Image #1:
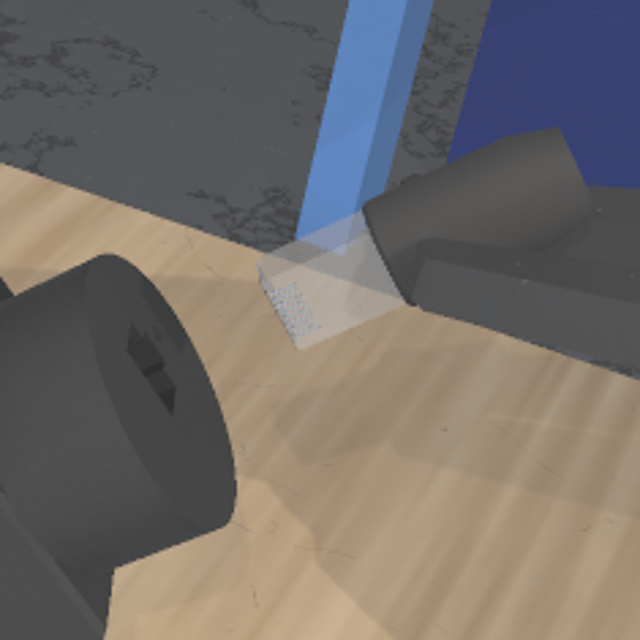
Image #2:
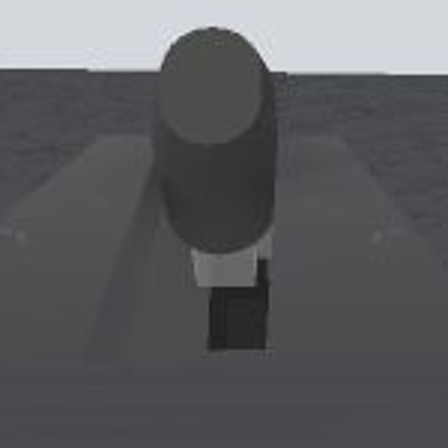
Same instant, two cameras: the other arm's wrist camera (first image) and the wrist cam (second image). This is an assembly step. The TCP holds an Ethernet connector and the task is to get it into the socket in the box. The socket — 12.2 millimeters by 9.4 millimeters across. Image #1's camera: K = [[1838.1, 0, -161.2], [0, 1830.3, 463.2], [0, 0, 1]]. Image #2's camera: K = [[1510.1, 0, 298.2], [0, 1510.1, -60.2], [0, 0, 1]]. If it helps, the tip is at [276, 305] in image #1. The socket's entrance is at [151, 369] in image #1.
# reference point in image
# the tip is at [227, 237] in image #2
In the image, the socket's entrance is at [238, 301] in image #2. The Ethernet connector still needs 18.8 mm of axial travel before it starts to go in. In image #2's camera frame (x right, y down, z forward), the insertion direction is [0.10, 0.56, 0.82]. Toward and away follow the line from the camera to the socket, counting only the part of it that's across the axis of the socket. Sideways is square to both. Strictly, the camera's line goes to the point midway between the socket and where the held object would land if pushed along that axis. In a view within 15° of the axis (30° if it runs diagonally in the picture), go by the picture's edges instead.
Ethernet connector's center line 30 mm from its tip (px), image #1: [500, 204]
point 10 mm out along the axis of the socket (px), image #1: [217, 340]
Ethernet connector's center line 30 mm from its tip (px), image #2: [215, 128]
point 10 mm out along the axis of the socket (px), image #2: [226, 271]
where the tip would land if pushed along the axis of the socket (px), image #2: [249, 297]
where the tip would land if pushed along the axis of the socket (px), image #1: [150, 360]

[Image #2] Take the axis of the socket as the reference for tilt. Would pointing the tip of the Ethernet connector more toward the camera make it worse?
No

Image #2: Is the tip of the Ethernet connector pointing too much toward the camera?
No

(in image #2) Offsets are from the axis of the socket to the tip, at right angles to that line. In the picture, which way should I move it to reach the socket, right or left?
left

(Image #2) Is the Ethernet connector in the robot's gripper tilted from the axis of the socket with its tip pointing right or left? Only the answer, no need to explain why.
left
